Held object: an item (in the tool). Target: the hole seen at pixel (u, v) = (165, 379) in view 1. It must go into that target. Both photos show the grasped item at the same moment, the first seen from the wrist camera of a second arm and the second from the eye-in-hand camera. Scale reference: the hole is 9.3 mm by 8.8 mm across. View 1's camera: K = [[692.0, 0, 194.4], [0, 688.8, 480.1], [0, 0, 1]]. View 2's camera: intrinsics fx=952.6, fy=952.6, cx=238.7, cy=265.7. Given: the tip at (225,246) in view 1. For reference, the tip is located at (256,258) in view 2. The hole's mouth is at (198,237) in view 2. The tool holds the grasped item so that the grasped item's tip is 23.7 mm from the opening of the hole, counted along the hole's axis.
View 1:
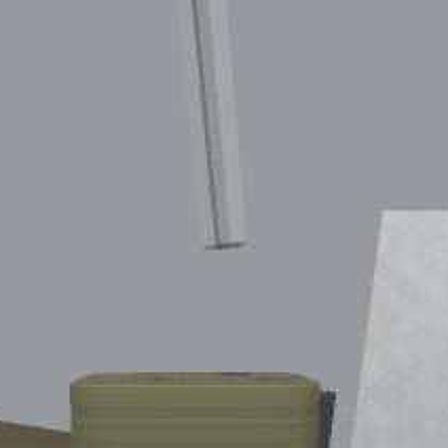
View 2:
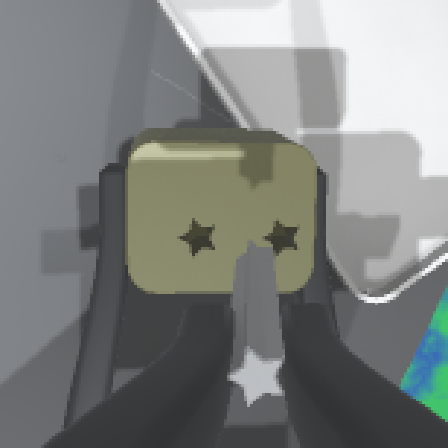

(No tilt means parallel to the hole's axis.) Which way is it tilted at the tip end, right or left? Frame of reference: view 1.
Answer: right
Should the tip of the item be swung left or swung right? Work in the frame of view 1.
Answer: It should be swung left.
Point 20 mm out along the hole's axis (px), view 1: (164,268)
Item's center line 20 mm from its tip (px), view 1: (214,127)
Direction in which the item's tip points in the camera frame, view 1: [0.11, 0.97, 0.20]
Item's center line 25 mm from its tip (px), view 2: (256,284)
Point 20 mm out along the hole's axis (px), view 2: (203,254)
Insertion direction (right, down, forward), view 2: [-0.09, -0.21, 0.97]
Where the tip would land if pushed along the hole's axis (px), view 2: (245,237)
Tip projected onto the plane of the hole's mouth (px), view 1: (224,379)
